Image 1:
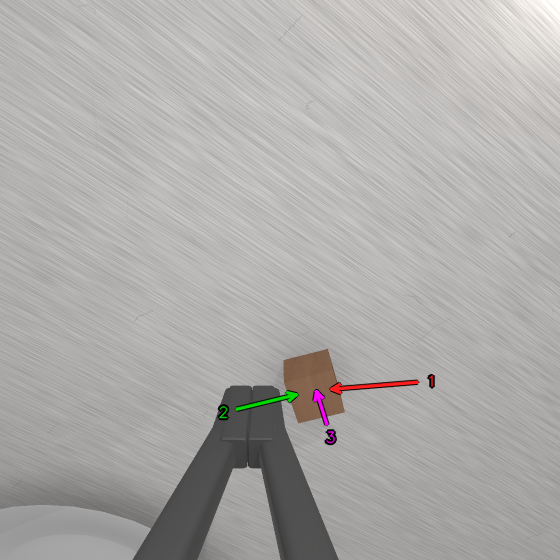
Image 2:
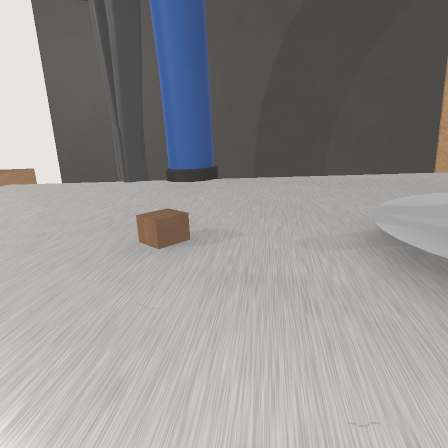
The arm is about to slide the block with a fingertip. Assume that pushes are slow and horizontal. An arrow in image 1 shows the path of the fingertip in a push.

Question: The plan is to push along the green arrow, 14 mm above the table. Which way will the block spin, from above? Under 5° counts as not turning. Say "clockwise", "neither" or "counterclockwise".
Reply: neither

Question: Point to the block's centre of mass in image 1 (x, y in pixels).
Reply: [313, 385]
